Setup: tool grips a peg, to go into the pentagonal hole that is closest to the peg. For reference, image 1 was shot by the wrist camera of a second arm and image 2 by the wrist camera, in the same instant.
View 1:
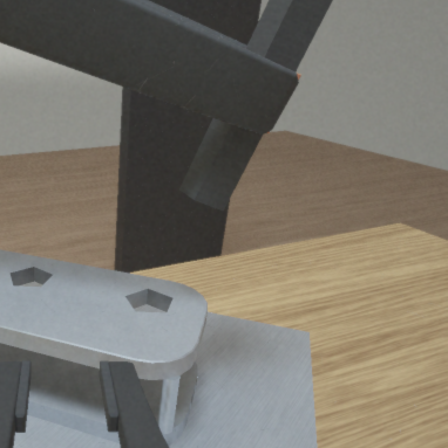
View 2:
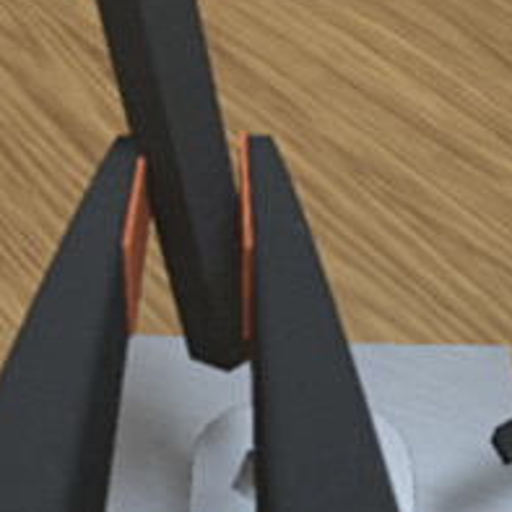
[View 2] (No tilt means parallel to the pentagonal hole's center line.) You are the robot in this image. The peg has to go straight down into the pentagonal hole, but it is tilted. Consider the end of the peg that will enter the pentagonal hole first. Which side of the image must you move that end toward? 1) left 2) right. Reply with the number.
1
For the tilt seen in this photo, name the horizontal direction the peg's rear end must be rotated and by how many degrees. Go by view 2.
Right, 12.1°
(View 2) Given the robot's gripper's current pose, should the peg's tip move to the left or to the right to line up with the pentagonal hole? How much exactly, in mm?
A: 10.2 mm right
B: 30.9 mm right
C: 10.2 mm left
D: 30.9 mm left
A
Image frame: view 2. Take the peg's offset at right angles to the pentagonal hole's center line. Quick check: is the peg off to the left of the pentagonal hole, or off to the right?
It's off to the left.
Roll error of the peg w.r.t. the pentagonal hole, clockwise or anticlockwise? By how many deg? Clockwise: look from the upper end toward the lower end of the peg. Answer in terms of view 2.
Anticlockwise, 2.9°
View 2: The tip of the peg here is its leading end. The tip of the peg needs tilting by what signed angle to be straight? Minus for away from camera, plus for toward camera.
-17.6°
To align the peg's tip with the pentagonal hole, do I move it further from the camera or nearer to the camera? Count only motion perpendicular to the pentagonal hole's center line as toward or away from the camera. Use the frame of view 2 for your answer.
Nearer
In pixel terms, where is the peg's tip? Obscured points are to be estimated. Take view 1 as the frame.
[203, 200]
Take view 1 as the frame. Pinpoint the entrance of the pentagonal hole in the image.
[149, 301]
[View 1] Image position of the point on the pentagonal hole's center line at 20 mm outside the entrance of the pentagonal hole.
[154, 248]
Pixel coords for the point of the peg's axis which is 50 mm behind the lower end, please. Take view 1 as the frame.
[284, 36]
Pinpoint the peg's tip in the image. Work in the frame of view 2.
[229, 345]
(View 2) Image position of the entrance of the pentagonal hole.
[269, 478]
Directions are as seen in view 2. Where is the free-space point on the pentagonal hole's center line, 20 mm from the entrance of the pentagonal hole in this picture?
[274, 437]
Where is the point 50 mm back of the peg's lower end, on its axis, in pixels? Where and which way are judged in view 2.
[175, 114]
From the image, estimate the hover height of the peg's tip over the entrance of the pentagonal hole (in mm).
34.8 mm
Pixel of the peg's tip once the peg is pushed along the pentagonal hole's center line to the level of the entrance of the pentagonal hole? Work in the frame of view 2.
[227, 427]
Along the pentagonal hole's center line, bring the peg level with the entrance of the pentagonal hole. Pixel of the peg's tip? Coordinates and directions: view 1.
[190, 294]
